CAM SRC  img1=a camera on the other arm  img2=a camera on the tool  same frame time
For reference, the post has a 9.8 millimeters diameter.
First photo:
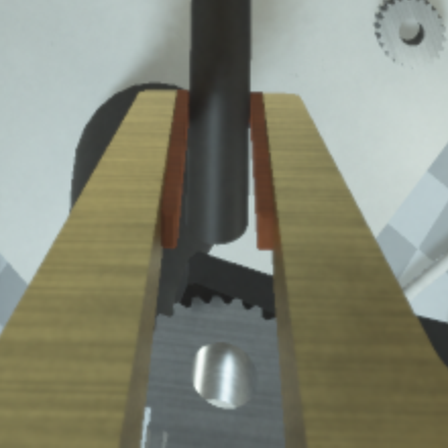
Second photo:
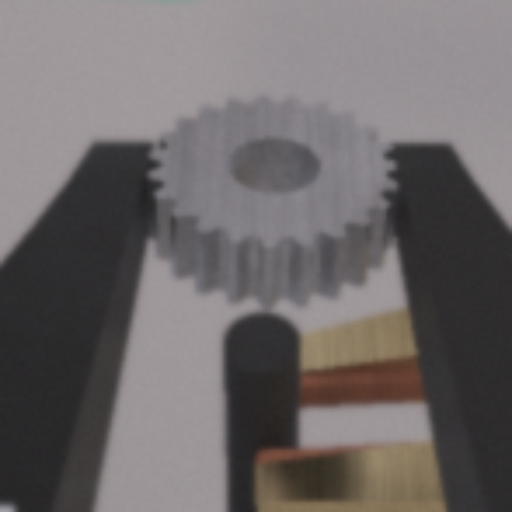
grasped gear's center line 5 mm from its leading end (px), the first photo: (220, 409)
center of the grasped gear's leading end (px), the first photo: (224, 373)
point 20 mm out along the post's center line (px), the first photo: (215, 355)
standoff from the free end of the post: 21.5 mm
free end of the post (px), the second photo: (262, 341)
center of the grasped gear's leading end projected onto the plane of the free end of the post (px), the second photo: (271, 351)

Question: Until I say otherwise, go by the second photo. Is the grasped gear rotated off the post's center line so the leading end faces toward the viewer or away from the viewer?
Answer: toward

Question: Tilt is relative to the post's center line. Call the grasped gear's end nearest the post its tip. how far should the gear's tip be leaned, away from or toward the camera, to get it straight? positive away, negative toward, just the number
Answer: +5.5°
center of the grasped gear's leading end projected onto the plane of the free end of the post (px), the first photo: (227, 225)
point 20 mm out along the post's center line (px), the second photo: (261, 225)

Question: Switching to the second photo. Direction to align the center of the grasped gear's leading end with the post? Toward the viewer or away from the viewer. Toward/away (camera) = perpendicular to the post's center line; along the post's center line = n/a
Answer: away

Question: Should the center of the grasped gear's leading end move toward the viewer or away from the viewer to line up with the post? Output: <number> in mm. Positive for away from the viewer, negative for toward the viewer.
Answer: +1.5
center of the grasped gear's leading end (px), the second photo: (271, 225)
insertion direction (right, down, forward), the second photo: [-0.03, 0.80, 0.60]
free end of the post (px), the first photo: (217, 220)

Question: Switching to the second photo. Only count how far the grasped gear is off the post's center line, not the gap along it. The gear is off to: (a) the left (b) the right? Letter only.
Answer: b

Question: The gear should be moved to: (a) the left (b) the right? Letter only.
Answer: a

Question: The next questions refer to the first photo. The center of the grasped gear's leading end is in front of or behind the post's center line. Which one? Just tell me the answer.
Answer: in front

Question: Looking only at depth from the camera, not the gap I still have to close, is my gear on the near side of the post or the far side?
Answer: It's on the near side.
